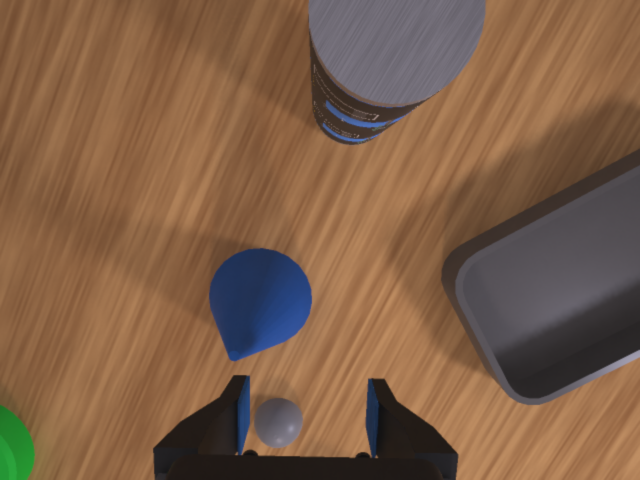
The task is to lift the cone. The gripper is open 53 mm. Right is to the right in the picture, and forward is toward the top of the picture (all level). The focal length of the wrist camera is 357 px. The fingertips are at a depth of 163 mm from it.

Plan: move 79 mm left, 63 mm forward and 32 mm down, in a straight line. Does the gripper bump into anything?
No
